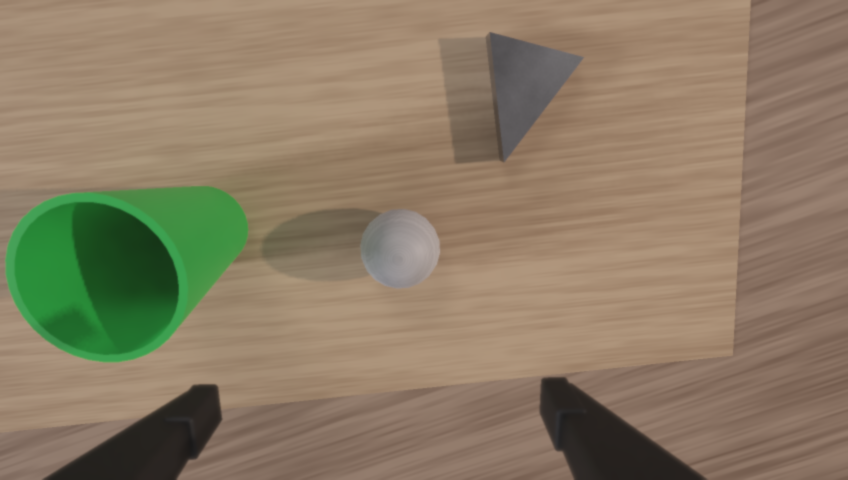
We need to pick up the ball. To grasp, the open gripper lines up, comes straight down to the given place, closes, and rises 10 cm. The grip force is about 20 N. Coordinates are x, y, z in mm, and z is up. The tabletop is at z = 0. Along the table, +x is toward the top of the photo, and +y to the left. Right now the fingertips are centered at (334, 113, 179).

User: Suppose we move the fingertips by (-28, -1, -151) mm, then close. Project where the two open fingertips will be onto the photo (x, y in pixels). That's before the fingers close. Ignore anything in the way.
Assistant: (331, 296) and (472, 294)

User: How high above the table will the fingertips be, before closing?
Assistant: 28 mm

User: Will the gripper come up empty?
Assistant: Yes.

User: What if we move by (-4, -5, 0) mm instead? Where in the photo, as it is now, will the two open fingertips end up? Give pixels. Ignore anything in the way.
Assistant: (241, 416) and (557, 409)
